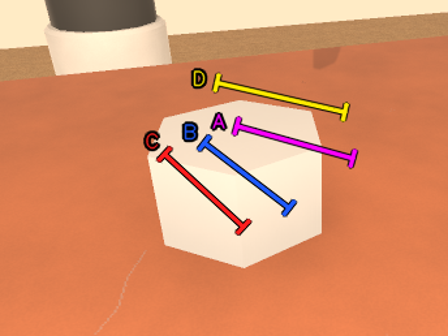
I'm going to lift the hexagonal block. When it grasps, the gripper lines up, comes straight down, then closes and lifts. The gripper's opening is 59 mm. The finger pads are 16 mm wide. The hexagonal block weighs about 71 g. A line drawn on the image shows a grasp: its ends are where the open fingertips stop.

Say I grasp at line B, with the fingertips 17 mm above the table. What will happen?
It's held firmly, and lifts cleanly.
